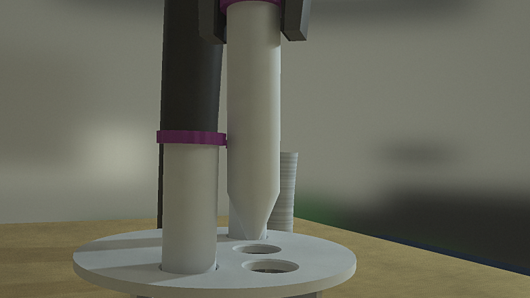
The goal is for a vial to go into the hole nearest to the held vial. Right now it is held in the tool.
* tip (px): [253, 239]
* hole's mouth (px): [270, 265]
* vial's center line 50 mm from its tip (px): [253, 148]
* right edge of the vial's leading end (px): [259, 239]
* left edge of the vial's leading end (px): [246, 239]
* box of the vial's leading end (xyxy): [246, 238, 259, 240]
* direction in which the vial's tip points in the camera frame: [0.00, 1.00, 0.06]
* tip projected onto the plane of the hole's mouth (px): [252, 265]

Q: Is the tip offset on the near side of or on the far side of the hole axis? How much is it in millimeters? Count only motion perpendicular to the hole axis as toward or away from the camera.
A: Can't tell exactly from this view: somewhere between 7.0 mm to the near side and 3.0 mm to the far side. A closer look or another angle would help.

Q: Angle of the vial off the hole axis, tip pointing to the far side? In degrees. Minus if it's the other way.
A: -1

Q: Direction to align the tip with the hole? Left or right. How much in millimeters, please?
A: right, 9.9 mm

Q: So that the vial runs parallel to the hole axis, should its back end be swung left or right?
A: right

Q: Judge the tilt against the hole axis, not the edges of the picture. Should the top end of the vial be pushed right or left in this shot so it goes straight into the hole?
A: Right.
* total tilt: 2°
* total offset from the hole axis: 10.1 mm
